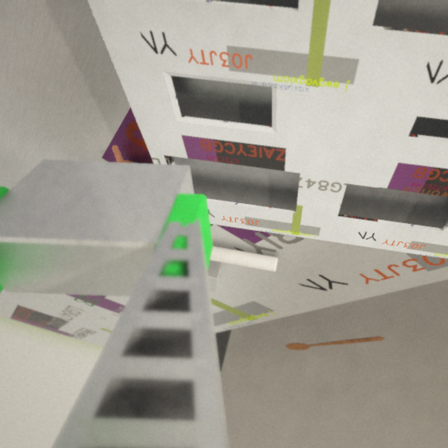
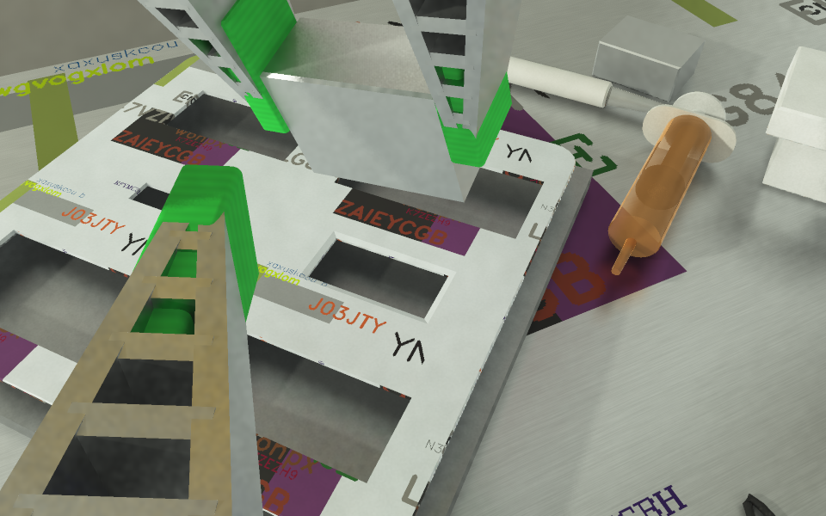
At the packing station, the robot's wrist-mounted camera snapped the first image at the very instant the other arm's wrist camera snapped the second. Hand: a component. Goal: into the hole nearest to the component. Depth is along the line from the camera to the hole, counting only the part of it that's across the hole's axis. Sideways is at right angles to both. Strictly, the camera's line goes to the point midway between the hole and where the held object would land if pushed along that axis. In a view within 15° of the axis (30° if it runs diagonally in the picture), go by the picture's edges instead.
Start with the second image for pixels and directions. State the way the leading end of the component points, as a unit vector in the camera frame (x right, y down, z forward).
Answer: [0.23, 0.53, 0.81]

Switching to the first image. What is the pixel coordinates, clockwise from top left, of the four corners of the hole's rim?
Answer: (168, 76), (271, 88), (271, 129), (180, 118)

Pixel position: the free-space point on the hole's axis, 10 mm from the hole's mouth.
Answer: (216, 119)

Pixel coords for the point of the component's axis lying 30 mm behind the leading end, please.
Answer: (82, 259)

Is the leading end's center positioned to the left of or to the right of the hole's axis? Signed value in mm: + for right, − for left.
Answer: -16.4

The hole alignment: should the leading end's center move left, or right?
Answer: Right

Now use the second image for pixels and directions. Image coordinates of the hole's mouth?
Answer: (377, 274)

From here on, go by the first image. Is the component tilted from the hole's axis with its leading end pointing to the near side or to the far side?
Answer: Far side

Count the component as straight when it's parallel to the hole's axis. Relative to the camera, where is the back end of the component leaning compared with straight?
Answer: Toward the camera

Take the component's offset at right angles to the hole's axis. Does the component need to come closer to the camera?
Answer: No.

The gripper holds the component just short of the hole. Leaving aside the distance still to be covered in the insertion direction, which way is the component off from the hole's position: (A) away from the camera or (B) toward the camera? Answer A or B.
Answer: B

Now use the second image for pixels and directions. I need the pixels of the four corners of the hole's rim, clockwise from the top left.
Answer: (336, 236), (448, 274), (424, 317), (306, 274)

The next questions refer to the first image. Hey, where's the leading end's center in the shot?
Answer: (126, 188)

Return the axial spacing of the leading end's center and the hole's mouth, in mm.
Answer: 58.6 mm

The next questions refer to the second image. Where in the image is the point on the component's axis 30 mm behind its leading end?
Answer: (365, 66)

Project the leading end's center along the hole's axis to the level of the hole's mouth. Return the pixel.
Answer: (403, 307)

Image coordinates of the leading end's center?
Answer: (401, 159)

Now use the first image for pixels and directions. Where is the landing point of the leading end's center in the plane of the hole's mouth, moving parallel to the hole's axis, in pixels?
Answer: (186, 80)

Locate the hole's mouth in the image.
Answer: (222, 104)

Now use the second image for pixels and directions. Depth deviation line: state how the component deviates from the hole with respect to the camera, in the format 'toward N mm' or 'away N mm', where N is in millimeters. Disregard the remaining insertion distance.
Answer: toward 14.5 mm

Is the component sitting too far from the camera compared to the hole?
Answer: No
